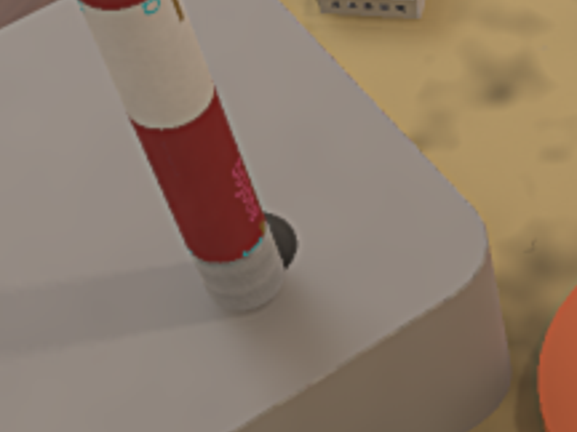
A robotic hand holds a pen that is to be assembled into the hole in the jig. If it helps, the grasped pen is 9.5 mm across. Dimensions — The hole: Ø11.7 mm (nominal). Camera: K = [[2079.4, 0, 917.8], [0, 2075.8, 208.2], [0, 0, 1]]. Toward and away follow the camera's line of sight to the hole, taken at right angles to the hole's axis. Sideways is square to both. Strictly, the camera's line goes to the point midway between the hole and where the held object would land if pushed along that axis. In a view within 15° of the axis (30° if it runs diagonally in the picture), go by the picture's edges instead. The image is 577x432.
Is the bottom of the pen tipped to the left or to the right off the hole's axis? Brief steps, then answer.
Bottom at [246, 282]
50 mm back along its center line: [134, 12]
If it were straight, that would be at [150, 3]
The difference has a component of 17.4 px to the left
At about 10.24 px/mm, that's 17.4 / 10.24 = 1.7 mm
Its tail end leans asin(1.7 / 50) = 2° that way, so its bottom points to the right
Final answer: right

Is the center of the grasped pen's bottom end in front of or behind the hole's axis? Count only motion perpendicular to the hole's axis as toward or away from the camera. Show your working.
Bottom at [246, 282], hole at [249, 248]
Gap along the axis ≈ 0.3 mm
Pushed straight in, it lands at [247, 283]
Its miss has a component of 32.8 px toward the viewer
Scale that way ≈ 6.43 px/mm
Offset = 32.8 / 6.43 = 5.1 mm
Final answer: in front

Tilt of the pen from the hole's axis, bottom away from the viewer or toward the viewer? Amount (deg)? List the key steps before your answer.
Bottom at [246, 282]
50 mm back along its center line: [134, 12]
If it were straight, that would be at [150, 3]
The difference has a component of 4.7 px toward the viewer
At about 7.0 px/mm, that's 4.7 / 7.0 = 0.7 mm
Its tail end leans asin(0.7 / 50) = 1° that way, so its bottom points away from the viewer
Final answer: 1 degree away
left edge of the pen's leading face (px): [216, 292]
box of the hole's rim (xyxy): [200, 211, 297, 287]
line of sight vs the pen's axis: 37 degrees
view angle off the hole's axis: 38 degrees
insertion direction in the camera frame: [-0.06, 0.60, 0.79]
